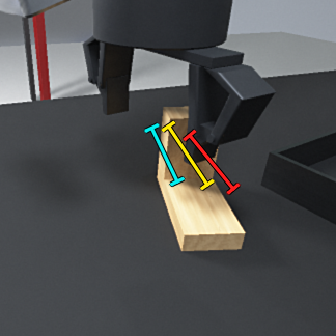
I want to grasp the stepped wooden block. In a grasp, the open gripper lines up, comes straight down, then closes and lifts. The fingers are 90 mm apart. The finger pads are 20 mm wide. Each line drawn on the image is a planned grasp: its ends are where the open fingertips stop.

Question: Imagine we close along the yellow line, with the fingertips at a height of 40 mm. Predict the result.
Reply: It's held firmly, and lifts cleanly.
